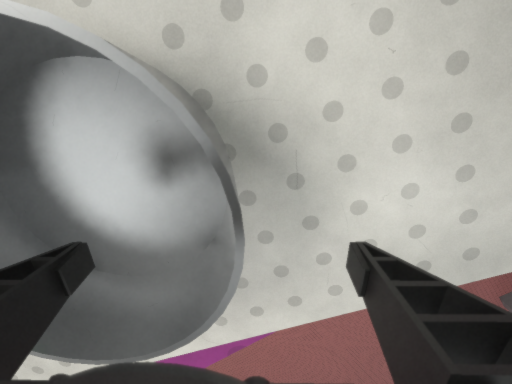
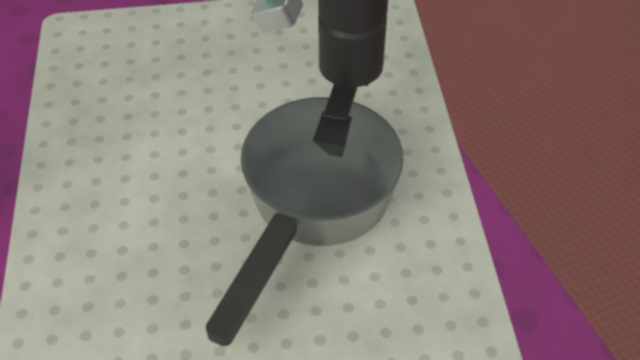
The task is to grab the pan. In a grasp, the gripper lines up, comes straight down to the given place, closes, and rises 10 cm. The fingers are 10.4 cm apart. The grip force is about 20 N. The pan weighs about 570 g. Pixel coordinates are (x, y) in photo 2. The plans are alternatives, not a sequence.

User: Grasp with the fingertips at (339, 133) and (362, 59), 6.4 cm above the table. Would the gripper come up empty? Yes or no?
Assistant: Yes

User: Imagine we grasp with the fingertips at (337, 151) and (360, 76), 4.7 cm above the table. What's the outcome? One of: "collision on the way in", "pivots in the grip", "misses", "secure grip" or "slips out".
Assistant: pivots in the grip
